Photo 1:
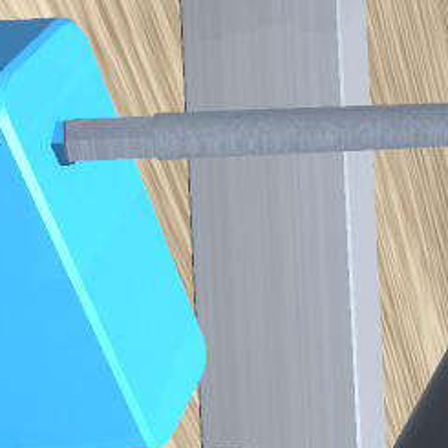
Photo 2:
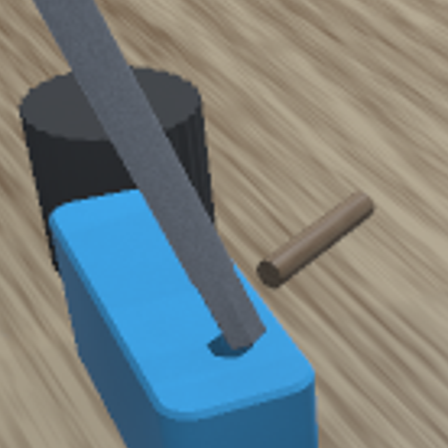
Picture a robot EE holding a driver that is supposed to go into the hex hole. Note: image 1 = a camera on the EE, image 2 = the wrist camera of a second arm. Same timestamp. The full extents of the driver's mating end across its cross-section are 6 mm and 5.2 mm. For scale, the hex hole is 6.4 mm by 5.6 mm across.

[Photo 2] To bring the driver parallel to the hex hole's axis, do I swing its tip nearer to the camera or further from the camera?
Further
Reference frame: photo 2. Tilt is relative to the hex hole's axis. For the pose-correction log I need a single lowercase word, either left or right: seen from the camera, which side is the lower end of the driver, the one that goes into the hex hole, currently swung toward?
right
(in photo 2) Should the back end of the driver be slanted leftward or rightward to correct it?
It should be slanted rightward.
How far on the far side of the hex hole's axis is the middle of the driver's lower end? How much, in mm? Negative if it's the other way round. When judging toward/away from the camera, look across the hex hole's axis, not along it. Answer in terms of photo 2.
-0.9
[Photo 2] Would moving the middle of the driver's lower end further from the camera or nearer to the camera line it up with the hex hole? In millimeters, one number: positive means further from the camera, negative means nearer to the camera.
0.9
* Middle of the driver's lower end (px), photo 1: (66, 140)
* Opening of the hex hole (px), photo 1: (65, 143)
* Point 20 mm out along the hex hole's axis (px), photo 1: (224, 135)
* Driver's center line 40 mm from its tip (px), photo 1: (402, 126)
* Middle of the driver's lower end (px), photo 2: (247, 337)
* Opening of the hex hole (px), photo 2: (229, 345)
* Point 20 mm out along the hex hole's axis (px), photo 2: (214, 208)
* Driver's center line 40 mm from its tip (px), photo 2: (89, 48)
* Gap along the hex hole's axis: 1.6 mm
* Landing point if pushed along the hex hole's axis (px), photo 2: (248, 348)
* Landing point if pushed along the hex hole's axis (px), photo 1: (53, 141)
